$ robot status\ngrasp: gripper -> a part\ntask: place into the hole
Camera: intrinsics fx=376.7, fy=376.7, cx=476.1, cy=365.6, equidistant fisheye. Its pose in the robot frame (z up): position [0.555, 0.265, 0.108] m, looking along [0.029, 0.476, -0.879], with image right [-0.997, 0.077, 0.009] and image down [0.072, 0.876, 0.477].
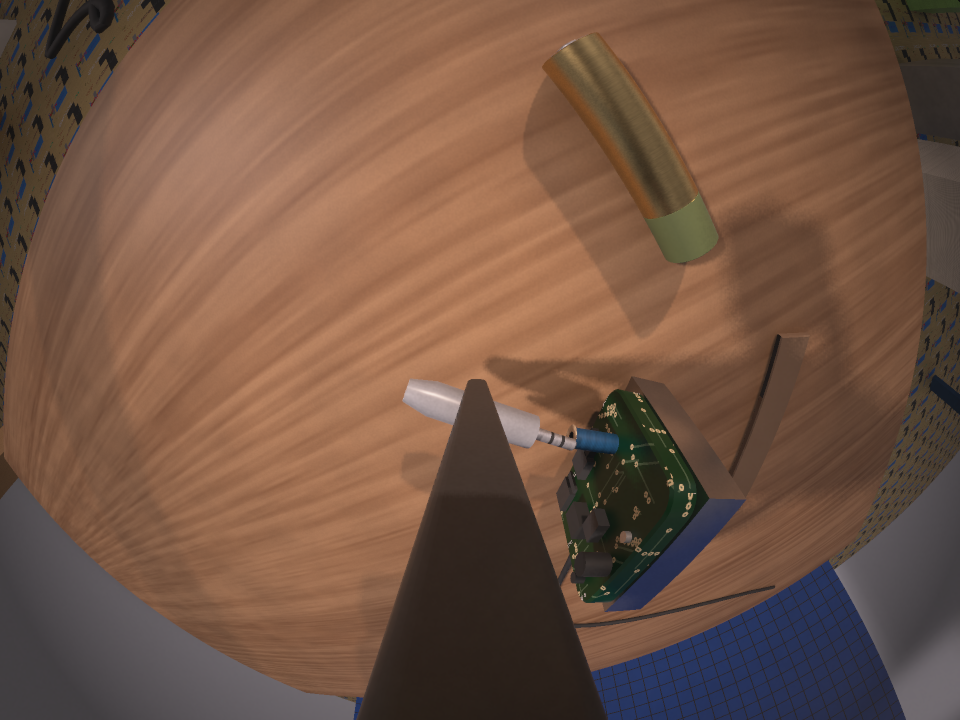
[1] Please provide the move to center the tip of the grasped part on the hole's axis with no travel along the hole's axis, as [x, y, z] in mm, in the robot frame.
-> [0.2, 0.7, -4.6]
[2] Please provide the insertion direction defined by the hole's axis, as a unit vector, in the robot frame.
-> [-0.95, 0.31, 0.00]
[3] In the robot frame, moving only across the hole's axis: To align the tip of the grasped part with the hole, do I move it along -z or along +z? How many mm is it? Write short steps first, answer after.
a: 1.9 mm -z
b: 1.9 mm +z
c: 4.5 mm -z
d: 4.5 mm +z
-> Move toward the bottom of the picture ≈ -2.1 mm, along [0.25, 0.76, 0.60]
Move to the far side ≈ 4.1 mm, along [0.18, 0.57, -0.80]
z: -2.1 × 0.6 + 4.1 × -0.8 = -4.5 mm
So: c
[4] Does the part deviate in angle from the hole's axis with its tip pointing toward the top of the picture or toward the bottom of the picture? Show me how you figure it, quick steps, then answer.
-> Tip at [574, 445]
30 mm back along its center line: [478, 414]
If it were straight, that would be at [472, 428]
The difference has a component of 14.4 px toward the top of the picture
At about 3.73 px/mm, that's 14.4 / 3.73 = 3.9 mm
Its back end leans asin(3.9 / 30) = 7° that way, so its tip points toward the bottom of the picture
So: Down
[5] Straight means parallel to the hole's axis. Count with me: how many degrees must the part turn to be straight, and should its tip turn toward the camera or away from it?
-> 5 degrees, toward the camera.
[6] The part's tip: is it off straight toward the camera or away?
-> Away, by 5°.
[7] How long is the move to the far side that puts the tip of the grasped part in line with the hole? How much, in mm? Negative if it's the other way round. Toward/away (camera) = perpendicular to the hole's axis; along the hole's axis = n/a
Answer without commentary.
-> 4.1
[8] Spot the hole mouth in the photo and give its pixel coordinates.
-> [571, 437]
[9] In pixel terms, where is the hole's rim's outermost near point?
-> [573, 437]
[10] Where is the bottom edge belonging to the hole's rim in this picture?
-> [569, 443]
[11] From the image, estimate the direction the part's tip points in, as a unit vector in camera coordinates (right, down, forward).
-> [0.92, 0.33, 0.18]
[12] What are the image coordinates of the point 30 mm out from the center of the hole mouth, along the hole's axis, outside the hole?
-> [473, 420]
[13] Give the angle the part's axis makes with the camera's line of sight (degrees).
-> 62°
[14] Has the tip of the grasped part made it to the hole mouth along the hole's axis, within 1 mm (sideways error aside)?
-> Yes
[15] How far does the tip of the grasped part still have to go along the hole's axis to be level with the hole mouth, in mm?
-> 0.3 mm
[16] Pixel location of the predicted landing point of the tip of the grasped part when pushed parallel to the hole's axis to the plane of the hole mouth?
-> [575, 445]
